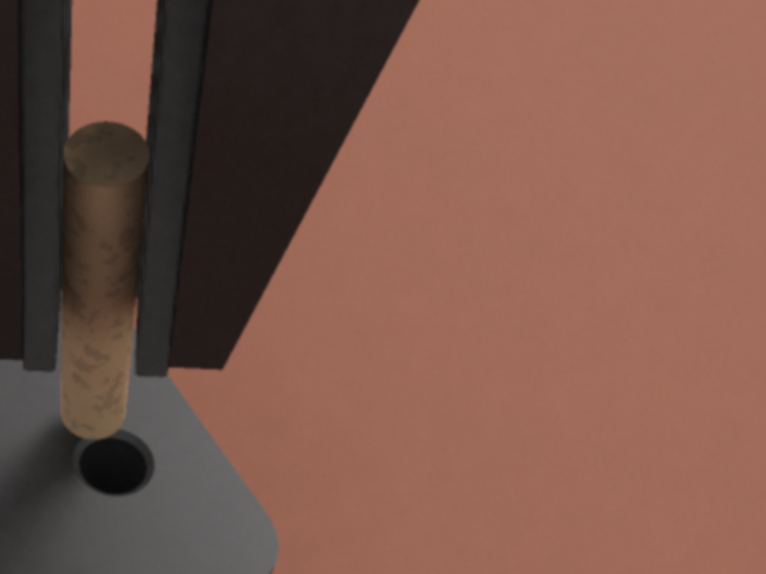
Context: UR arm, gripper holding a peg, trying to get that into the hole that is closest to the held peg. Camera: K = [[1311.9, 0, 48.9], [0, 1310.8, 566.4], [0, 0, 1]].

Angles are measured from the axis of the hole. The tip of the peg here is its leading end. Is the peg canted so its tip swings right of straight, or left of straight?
Right
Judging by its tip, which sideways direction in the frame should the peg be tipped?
Left
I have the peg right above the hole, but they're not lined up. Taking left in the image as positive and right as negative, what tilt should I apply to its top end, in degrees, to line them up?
-4.1°
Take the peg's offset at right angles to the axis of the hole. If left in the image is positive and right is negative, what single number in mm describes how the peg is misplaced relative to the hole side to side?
+2.5 mm
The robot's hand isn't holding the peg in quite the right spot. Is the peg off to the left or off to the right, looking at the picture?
It's off to the left.
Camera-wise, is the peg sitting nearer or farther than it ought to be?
farther
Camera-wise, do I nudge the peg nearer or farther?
nearer
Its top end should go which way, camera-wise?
Away from the camera.
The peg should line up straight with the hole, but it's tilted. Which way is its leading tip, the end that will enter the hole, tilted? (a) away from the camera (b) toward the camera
a
